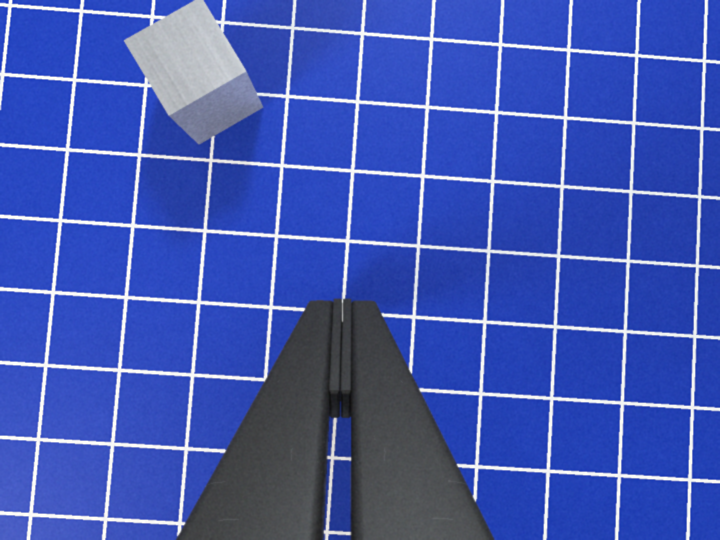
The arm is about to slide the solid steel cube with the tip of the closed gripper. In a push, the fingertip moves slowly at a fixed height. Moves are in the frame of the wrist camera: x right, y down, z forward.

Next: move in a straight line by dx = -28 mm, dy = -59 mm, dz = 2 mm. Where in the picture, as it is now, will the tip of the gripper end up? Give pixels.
(240, 94)

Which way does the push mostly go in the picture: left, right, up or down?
up

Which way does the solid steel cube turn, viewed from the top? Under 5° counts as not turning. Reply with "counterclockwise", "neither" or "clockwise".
counterclockwise
